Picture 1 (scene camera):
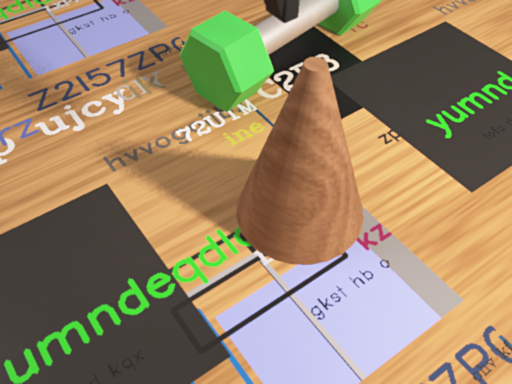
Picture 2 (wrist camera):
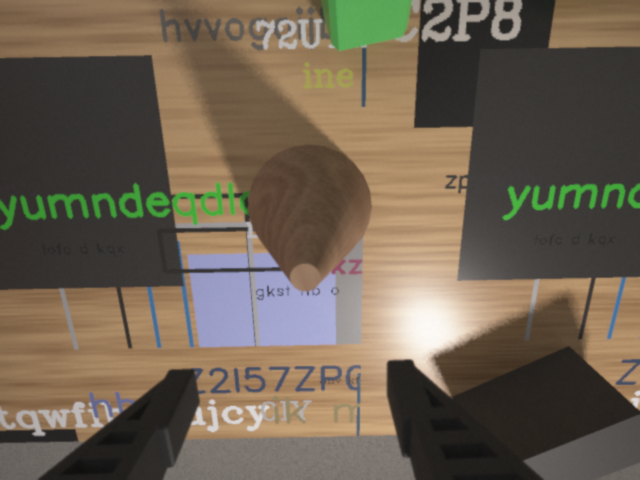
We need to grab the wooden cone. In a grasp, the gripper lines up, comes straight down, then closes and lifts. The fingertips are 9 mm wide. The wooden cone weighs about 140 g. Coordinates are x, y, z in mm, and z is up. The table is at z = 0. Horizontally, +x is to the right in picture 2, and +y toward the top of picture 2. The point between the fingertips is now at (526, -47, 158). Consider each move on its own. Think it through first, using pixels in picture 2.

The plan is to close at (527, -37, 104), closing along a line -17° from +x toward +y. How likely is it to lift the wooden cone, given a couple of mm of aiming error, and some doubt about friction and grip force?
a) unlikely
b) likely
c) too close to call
Open fingertips: (239, 252) and (363, 287)
Their height above the table: 104 mm
Way in: clear.
The fingers overlap it by 10 mm from their tips.
Width at the pads: 17 mm
Once gripped, the pads press on it about 15° from head-on.
Weight: about 140 g
Center of mass: (309, 221), 2 mm horizontally from the middle of where it's gripped
The pads can hold that.
Answer: b

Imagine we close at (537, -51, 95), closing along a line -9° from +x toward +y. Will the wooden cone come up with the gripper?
Open fingertips: (268, 283) and (386, 299)
Their height above the table: 95 mm
Way in: clear.
The fingers overlap it by 8 mm from their tips.
They only catch its edge, so the first finger pushes it aside.
Answer: No

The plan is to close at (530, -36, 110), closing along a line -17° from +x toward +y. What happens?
Open fingertips: (244, 256) and (373, 291)
Their height above the table: 110 mm
Way in: clear.
The fingers overlap it by 4 mm from their tips.
Width at the pads: 13 mm
Once gripped, the pads press on it about 15° from head-on.
Weight: about 140 g
Center of mass: (309, 221), 1 mm horizontally from the middle of where it's gripped
The pads can hold that.
Answer: It's held firmly, and lifts cleanly.

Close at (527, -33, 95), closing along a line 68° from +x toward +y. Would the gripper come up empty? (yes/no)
Open fingertips: (282, 306) and (327, 198)
Their height above the table: 95 mm
Way in: clear.
The fingers overlap it by 19 mm from their tips.
Width at the pads: 22 mm
Once gripped, the pads press on it about 15° from head-on.
Weight: about 140 g
Center of mass: (309, 221), 2 mm horizontally from the middle of where it's gripped
The pads can hold that.
Answer: no

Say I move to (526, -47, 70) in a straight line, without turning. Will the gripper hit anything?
Path of the gripper's tip: (292, 381) to (302, 263)
Height above the table: 158 mm to 70 mm
Nothing is in the way.
Answer: No
